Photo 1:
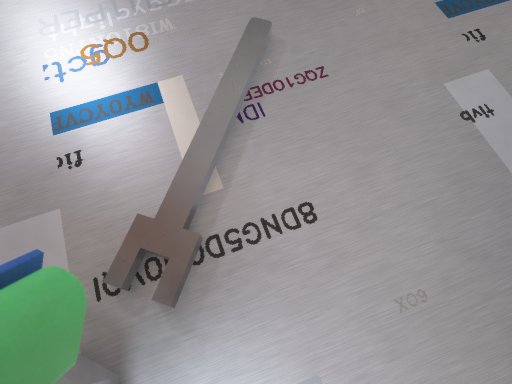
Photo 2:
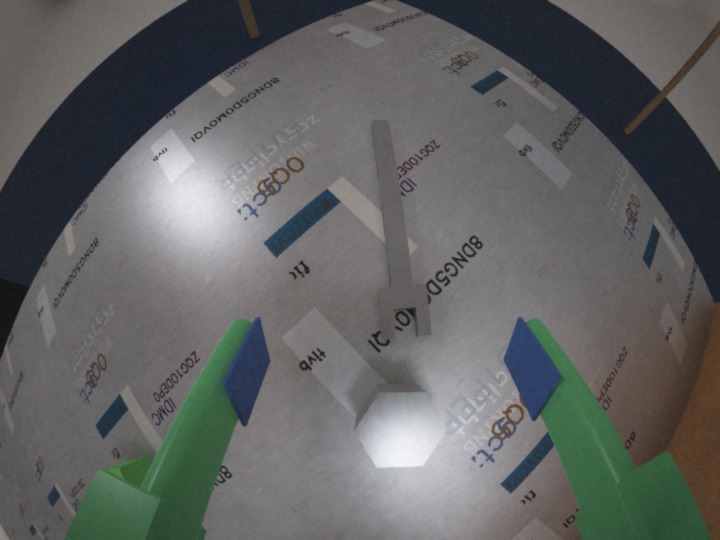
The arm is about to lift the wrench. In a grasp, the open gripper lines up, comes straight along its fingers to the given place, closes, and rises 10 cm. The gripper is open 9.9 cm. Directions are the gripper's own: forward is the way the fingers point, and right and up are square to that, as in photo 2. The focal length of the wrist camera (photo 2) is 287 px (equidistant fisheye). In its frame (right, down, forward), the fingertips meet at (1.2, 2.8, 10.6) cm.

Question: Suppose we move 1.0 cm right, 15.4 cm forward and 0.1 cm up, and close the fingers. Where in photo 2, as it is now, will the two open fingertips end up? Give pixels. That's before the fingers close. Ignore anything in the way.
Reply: (333, 223) and (446, 224)

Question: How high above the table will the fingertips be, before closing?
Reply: 1.3 cm

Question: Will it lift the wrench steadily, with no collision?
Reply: Yes.

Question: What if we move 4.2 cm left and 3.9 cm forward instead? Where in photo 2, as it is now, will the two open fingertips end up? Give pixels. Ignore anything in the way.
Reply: (217, 288) and (402, 292)

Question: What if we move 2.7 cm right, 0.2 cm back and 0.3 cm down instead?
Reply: (332, 351) and (558, 341)
